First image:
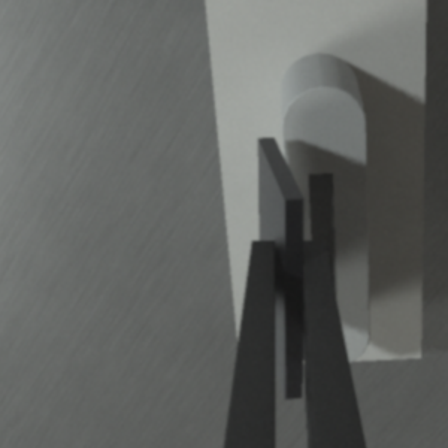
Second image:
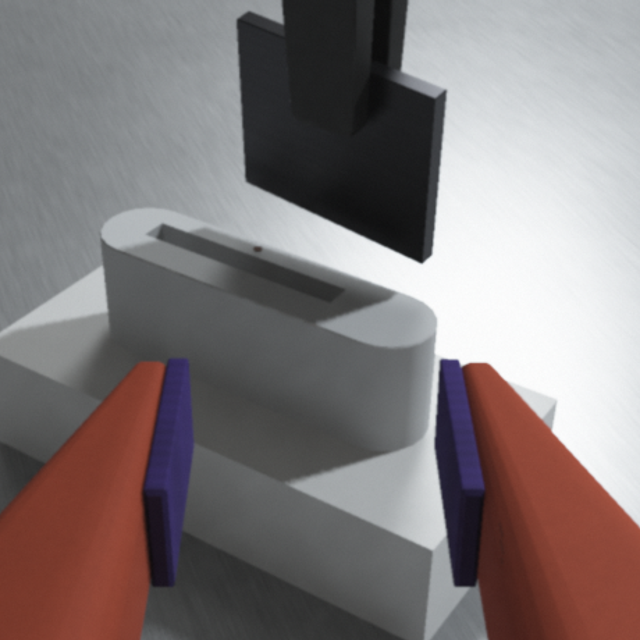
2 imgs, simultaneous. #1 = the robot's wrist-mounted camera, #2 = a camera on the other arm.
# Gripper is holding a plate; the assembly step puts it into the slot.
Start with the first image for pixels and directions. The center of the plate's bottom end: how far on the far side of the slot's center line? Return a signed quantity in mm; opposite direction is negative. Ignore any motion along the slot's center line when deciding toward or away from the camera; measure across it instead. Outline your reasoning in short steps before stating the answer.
The first image: leading end at [266, 227], slot at [324, 257]
The second image: leading end at [336, 218], slot at [242, 261]
Let g be the gap along the axis, d the offset away from the first image's camera, and s the offset to the right in the first image
s ≈ -14.8 mm
In the first image it looks -9.2 mm out along the axis: 0.51 g + 0.86 d + 0.05 s = -9.2
In the second image it looks 9.2 mm out along the axis: 0.85 g + 0.31 d - 0.41 s = 9.2
Solving: g = 9.3 mm, d = -15.3 mm
So: -15.3
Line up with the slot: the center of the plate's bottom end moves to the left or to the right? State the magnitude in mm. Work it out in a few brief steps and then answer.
Leading end at [266, 227], slot at [324, 257]
Gap along the axis ≈ 9.1 mm
Pushed straight in, it lands at [266, 210]
Its miss has a component of 54.9 px to the left
Scale that way ≈ 3.7 px/mm
Offset = 54.9 / 3.7 = 14.8 mm
So: 14.8 mm right
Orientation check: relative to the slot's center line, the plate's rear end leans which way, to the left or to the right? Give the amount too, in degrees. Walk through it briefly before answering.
Leading end at [266, 227]
30 mm back along its center line: [285, 279]
If it were straight, that would be at [265, 290]
The difference has a component of 20.1 px to the right
At about 4.39 px/mm, that's 20.1 / 4.39 = 4.6 mm
Its rear end leans asin(4.6 / 30) = 9° that way, so its leading end points to the left
So: 9° right
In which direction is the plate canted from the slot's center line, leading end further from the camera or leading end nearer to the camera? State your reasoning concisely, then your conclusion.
If it were straight, the plate would be seen about 29° from end-on
It's seen about 25° from end-on
Its rear end leans 29 - 25 = 4° nearer to the camera, so its leading end points further from the camera
So: further
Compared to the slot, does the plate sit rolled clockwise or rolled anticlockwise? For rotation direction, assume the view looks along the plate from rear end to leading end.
clockwise
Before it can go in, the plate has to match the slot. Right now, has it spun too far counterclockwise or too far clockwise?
clockwise
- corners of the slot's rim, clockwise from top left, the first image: [308, 174], [332, 172], [338, 334], [315, 335]
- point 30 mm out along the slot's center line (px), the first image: [330, 320]
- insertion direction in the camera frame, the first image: [0.00, -0.44, 0.90]
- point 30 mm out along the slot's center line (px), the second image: [239, 138]
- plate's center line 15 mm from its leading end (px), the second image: [336, 163]
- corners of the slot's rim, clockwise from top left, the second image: [144, 234], [162, 223], [346, 289], [330, 302]
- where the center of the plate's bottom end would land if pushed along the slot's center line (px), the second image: [335, 253]
